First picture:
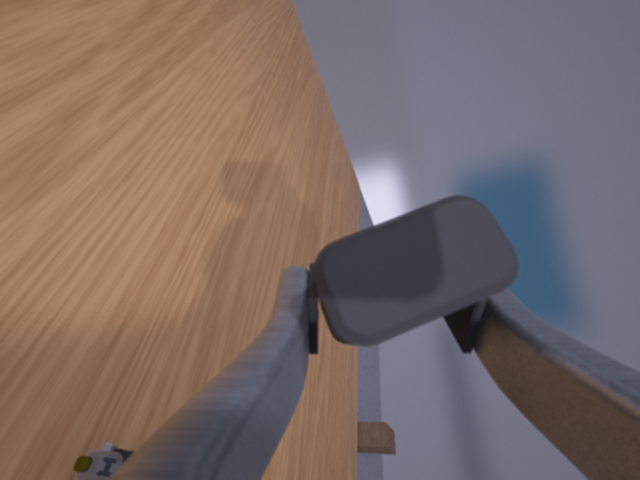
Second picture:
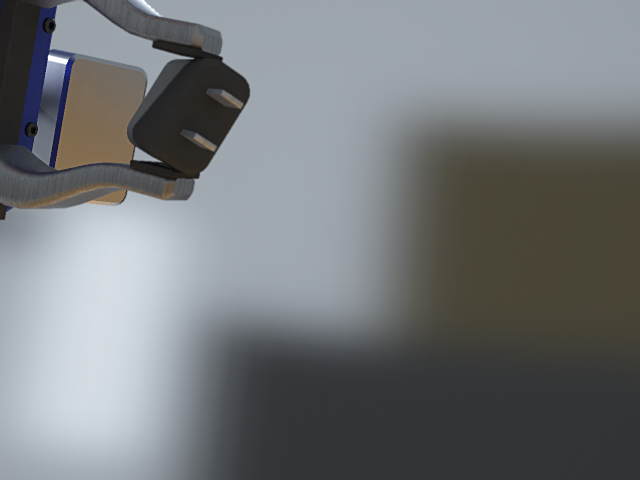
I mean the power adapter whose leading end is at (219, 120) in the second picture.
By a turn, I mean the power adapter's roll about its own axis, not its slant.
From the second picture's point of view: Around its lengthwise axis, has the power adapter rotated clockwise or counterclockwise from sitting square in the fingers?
Clockwise
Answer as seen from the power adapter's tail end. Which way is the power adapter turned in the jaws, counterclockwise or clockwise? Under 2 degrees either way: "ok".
Counterclockwise
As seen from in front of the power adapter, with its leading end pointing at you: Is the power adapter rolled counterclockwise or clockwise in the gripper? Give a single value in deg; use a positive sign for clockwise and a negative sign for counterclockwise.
21
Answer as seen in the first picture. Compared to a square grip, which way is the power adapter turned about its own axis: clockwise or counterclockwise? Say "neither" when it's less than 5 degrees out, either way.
Counterclockwise
